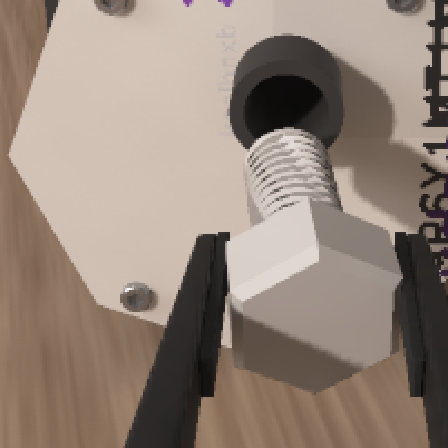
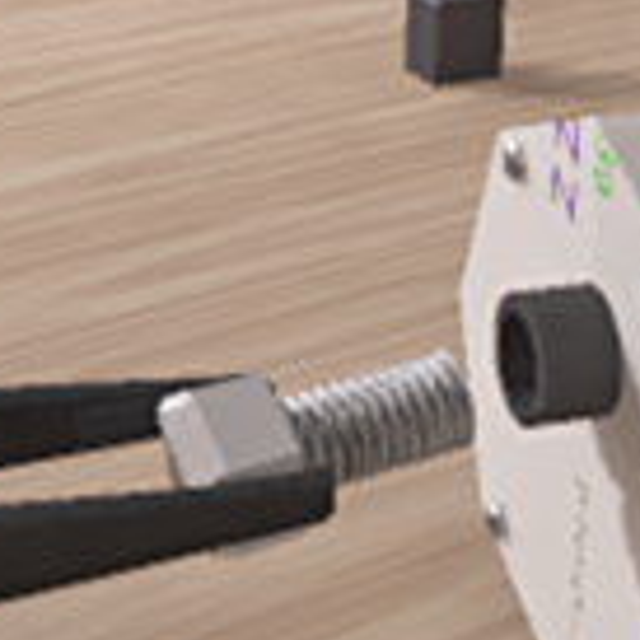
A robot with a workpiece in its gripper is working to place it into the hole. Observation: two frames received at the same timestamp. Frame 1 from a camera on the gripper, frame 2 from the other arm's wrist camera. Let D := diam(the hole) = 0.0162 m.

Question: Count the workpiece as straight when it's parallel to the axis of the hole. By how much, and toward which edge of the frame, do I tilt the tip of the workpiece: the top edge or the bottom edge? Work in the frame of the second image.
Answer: 8° toward the bottom edge

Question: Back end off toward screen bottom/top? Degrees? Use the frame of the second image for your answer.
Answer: Toward screen bottom, 8°

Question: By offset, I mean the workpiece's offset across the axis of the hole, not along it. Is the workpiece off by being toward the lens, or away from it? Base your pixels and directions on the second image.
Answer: Away from the lens, 2.3 mm.

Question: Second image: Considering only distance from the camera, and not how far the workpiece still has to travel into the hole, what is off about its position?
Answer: It is too far from the camera

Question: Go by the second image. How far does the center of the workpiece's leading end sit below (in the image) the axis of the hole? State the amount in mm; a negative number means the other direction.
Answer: 4.6

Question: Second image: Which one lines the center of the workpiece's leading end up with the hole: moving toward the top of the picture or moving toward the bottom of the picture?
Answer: Up

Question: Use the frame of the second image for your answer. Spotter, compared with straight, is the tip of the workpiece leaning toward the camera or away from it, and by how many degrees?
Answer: Away from the camera, 4°

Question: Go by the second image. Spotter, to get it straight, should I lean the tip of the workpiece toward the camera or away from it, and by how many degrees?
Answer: Toward the camera, 4°

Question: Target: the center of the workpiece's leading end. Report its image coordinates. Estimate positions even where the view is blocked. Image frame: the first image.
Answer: [286, 163]

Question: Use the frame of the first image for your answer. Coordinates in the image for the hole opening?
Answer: [286, 113]

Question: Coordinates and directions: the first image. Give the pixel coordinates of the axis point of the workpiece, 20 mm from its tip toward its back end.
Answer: [299, 229]

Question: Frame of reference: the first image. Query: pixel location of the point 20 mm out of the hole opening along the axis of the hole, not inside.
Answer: [283, 163]

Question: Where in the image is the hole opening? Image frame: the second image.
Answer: [517, 360]

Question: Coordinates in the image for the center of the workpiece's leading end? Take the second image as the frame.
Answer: [455, 399]

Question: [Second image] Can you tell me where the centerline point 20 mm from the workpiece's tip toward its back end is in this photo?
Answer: [338, 435]

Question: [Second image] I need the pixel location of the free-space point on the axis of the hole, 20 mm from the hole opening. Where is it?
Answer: [396, 377]

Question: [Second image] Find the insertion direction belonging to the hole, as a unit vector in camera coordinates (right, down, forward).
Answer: [0.91, -0.12, 0.39]

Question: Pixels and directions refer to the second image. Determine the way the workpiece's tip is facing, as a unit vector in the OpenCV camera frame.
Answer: [0.86, -0.26, 0.45]

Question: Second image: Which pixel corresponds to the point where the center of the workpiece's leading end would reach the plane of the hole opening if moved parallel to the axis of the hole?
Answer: [516, 390]

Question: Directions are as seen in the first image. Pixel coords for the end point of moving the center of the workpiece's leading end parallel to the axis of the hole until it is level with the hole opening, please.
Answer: [287, 138]
